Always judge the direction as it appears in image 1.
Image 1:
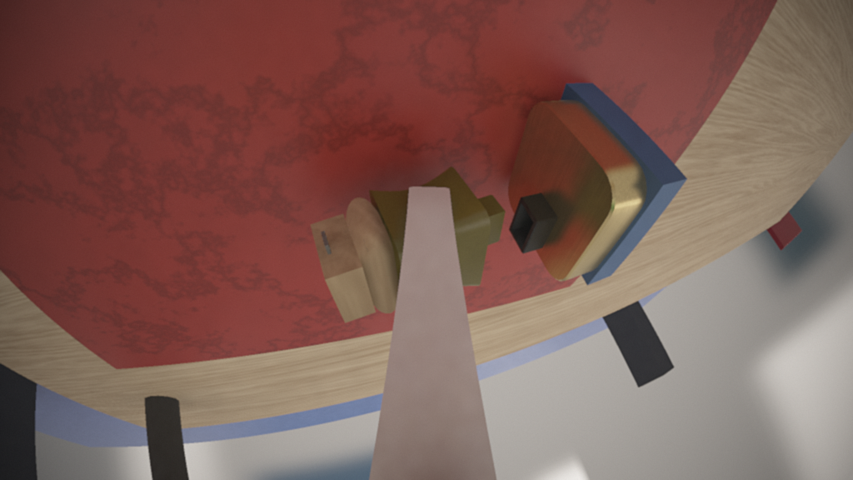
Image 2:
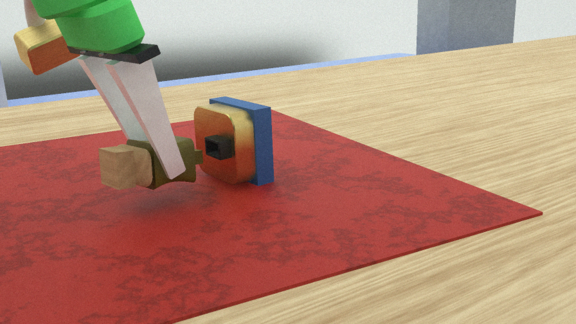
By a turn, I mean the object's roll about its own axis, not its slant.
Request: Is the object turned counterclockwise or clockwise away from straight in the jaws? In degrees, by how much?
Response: Counterclockwise, 4 degrees

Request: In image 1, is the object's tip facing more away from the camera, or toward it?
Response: Away
